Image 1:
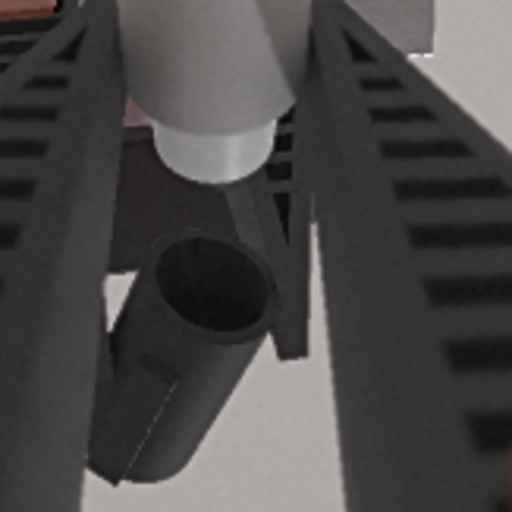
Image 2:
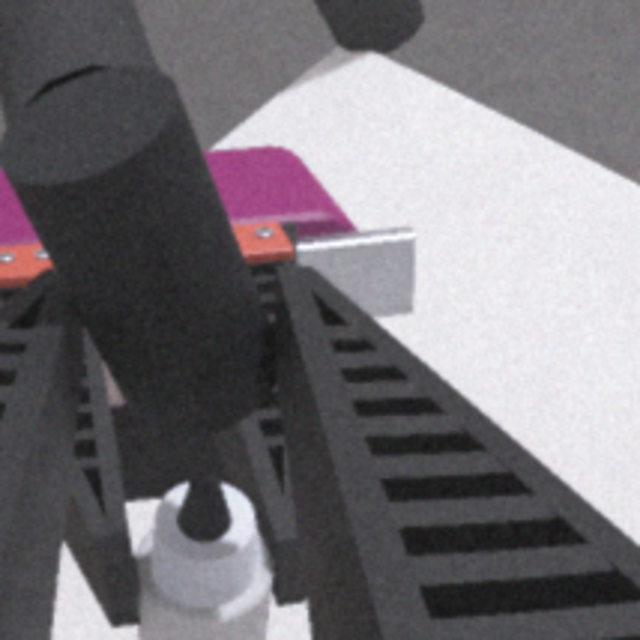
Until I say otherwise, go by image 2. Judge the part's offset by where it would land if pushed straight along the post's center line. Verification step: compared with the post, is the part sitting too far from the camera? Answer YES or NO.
YES
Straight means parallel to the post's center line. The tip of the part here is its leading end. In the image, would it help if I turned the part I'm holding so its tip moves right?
No
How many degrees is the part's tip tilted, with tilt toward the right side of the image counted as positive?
18°
